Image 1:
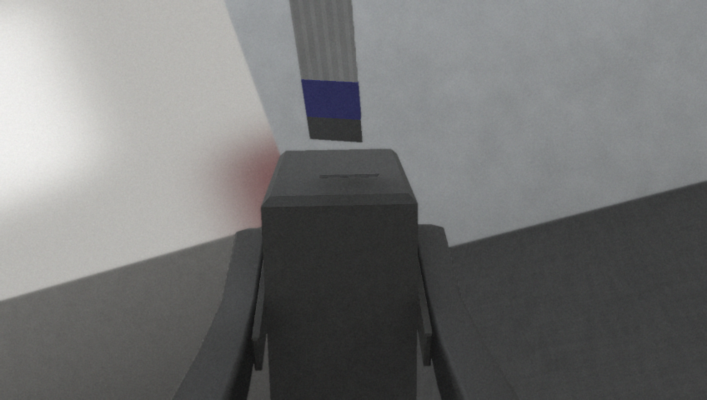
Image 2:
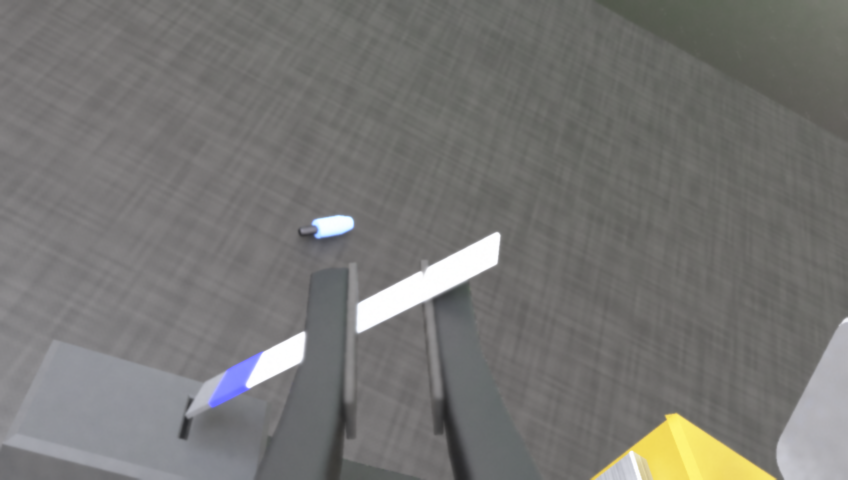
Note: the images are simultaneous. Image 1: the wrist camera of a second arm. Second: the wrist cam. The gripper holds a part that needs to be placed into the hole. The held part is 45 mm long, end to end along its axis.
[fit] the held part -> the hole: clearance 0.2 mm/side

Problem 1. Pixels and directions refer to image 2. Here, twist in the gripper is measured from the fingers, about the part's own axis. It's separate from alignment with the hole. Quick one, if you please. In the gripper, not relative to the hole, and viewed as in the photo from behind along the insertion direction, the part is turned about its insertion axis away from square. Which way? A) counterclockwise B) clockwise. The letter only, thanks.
B

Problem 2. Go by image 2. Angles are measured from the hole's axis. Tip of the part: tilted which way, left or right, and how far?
32.2° to the left

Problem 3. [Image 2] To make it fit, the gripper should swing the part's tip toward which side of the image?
Right

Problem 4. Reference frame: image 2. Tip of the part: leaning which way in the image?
Left

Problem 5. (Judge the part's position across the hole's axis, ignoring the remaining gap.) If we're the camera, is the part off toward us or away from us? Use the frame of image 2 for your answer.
toward us

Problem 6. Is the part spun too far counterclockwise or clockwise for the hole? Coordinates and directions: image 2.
Clockwise

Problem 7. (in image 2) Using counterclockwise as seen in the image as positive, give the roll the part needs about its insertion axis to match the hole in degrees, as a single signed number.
12.6
